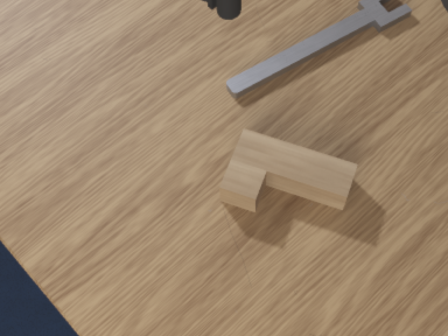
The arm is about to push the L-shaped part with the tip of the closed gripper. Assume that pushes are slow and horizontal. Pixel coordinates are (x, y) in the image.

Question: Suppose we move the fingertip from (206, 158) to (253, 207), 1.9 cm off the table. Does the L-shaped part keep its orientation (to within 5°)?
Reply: No
